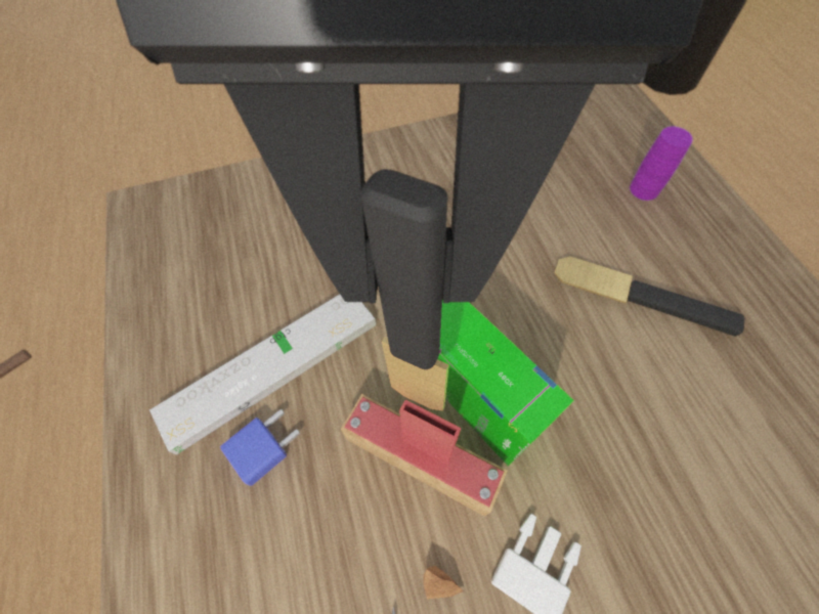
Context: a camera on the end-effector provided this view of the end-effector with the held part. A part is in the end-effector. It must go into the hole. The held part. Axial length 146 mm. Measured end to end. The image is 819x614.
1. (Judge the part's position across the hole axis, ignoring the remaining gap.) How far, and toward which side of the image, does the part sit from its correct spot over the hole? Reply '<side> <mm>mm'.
left 6.3mm
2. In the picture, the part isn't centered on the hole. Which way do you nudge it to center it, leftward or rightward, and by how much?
Rightward, 6.3 mm
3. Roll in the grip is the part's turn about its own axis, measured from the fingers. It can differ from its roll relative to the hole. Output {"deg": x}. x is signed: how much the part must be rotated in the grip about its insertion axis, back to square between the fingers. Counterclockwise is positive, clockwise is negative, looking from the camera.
{"deg": 26}
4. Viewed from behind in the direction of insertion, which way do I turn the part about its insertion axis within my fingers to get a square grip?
Anticlockwise
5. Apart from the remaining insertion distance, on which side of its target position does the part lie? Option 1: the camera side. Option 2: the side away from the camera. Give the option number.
2
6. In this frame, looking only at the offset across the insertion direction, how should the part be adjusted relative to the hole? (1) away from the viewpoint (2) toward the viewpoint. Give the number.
2
